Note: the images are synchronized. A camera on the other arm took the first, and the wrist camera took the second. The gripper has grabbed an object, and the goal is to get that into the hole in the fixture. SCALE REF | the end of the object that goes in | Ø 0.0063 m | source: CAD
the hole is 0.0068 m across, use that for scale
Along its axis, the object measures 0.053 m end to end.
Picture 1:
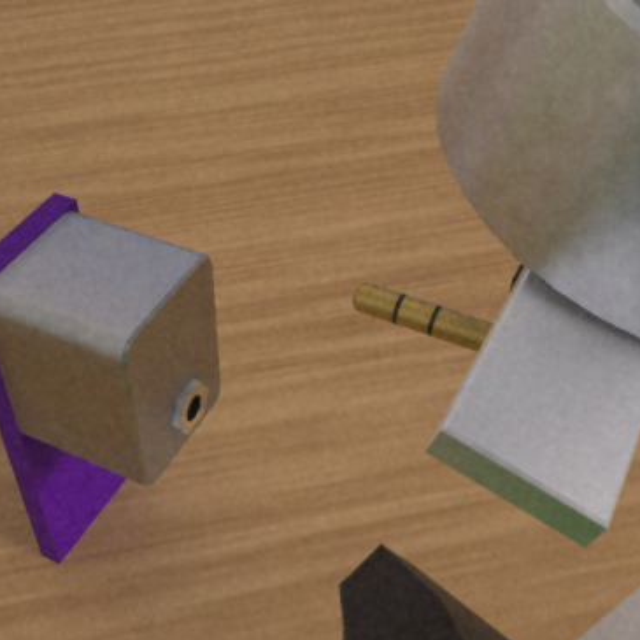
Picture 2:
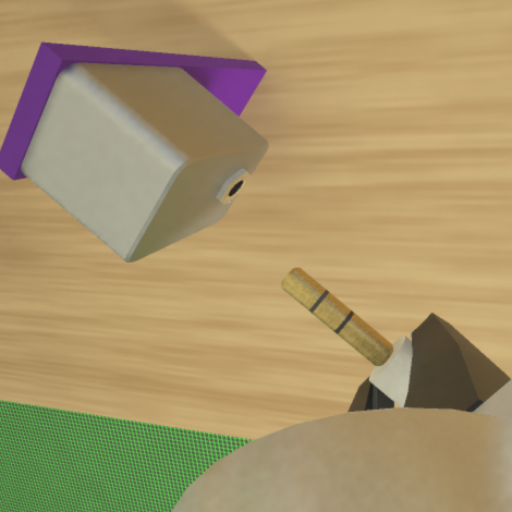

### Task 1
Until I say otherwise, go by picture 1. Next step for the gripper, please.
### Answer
Shift the object 35.7 mm toward the bottom of the picture and 20.1 mm further from the camera. Then slide it straight in.
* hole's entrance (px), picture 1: [193, 408]
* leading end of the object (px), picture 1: [356, 294]
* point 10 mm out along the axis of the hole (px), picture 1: [230, 422]
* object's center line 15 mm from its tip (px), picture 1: [425, 317]
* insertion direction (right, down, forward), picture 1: [-0.88, -0.34, 0.34]
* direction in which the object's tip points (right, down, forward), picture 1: [-0.88, -0.35, 0.33]
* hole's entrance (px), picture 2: [235, 188]
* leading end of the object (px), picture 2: [287, 275]
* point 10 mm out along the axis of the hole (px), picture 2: [259, 208]
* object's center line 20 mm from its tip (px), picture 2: [354, 330]
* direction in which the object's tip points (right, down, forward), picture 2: [-0.77, -0.64, 0.00]
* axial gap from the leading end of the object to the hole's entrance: 34.3 mm
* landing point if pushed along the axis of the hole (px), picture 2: [175, 180]
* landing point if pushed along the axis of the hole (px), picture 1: [211, 248]
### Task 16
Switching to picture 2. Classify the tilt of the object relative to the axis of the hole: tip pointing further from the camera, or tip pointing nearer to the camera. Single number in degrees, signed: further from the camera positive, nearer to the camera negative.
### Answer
-0.9
